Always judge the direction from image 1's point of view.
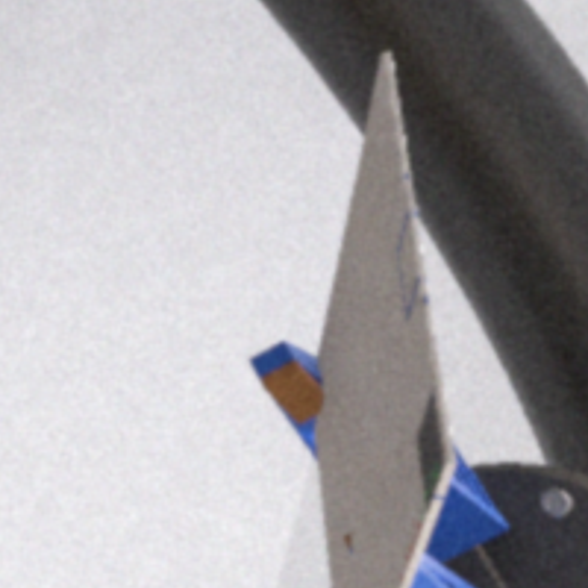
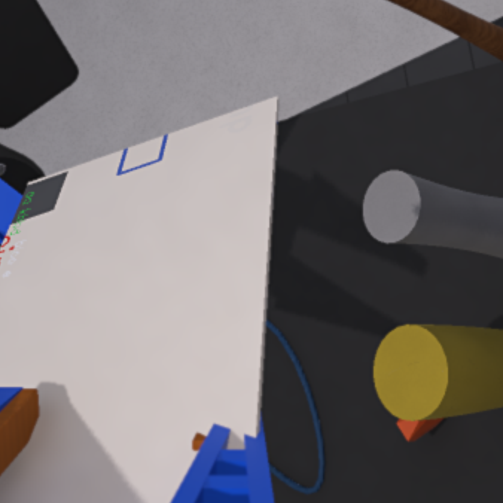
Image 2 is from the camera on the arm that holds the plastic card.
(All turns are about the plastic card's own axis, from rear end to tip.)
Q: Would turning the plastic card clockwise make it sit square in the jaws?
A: no

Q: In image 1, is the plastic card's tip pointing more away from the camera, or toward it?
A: toward
